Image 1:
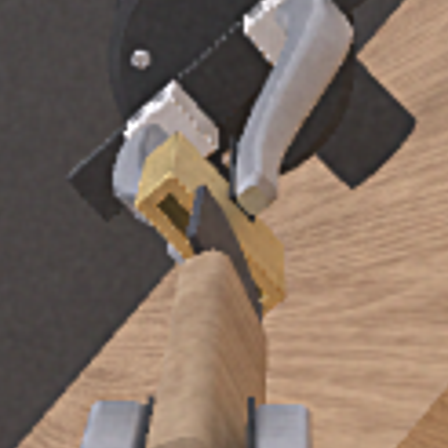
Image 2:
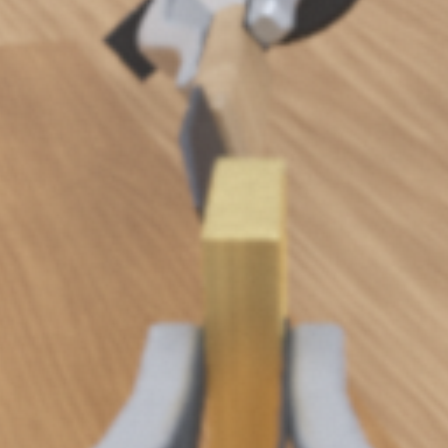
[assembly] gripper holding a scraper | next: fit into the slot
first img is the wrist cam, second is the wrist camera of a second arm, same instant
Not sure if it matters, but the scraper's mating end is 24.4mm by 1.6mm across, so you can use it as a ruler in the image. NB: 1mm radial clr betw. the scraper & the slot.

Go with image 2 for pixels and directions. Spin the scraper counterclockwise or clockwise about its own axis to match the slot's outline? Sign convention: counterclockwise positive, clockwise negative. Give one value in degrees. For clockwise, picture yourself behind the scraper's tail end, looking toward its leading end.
17
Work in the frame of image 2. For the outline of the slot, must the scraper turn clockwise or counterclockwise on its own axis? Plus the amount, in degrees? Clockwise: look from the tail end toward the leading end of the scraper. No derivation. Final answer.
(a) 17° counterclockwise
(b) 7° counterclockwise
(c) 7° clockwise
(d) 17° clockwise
a
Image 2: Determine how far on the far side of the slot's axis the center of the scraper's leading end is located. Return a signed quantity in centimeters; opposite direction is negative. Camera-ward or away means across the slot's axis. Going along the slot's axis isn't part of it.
-0.11
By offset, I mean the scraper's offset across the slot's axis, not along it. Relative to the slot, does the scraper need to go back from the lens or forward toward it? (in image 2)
Back from the lens, 1.1 mm.
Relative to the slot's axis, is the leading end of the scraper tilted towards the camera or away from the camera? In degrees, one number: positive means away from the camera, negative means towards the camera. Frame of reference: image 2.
1
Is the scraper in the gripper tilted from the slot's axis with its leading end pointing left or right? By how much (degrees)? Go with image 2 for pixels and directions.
0°
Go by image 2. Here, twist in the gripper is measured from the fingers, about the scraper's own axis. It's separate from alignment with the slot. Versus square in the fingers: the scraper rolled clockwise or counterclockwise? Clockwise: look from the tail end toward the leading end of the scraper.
Counterclockwise
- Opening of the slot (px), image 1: (211, 252)
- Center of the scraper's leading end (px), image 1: (232, 232)
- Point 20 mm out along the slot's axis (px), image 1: (208, 295)
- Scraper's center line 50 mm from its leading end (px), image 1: (219, 352)
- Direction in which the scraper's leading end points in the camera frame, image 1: [0.01, -0.47, 0.88]
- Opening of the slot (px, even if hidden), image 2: (253, 265)
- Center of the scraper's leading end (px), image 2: (205, 229)
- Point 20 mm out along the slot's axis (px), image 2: (258, 211)
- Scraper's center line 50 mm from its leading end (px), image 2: (229, 116)
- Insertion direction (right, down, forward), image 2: [0.00, 0.46, -0.89]
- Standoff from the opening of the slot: 0.73 cm
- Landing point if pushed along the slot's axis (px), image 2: (201, 250)
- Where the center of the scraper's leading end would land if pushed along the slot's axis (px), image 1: (232, 218)
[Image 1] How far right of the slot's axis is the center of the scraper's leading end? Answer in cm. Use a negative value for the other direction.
0.34
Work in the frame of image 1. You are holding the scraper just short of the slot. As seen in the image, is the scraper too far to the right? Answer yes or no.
Yes
